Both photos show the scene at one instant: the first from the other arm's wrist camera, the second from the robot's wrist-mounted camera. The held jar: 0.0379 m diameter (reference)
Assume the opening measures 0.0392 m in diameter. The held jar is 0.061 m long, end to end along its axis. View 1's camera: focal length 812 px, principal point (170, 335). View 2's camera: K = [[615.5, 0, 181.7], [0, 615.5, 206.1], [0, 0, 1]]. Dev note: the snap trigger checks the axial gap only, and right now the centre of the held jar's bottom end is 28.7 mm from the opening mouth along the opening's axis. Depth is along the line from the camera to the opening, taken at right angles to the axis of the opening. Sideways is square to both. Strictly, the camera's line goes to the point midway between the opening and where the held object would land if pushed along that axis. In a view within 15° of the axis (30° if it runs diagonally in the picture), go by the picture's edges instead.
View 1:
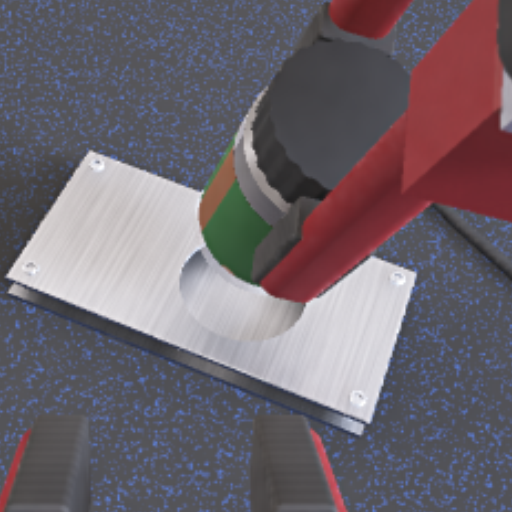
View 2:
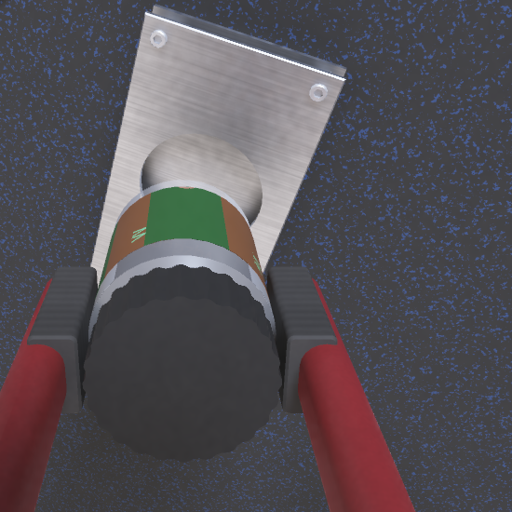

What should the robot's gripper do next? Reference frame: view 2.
Tilt the held jar's back end 10° to the left and 14° further from the camera, pivoting on its leading end. Move the held jar 1.6 mm to the left. Then guide it straight in.
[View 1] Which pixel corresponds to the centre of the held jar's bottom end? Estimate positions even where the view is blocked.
(259, 231)
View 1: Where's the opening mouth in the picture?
(243, 286)
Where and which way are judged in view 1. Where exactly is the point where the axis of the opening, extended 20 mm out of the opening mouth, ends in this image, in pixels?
(255, 246)
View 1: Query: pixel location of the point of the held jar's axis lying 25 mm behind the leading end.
(291, 192)
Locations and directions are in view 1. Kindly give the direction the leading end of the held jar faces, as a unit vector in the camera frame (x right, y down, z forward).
[-0.21, 0.26, 0.94]
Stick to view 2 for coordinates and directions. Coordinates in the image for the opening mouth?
(199, 191)
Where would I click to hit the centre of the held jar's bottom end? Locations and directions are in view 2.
(182, 243)
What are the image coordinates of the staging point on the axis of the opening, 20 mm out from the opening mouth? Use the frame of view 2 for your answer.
(184, 225)
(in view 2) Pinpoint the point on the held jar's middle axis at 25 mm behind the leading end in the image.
(182, 287)
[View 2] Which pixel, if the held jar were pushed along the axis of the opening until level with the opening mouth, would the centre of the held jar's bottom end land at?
(204, 193)
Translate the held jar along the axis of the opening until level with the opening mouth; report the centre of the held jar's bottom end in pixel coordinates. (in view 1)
(242, 290)
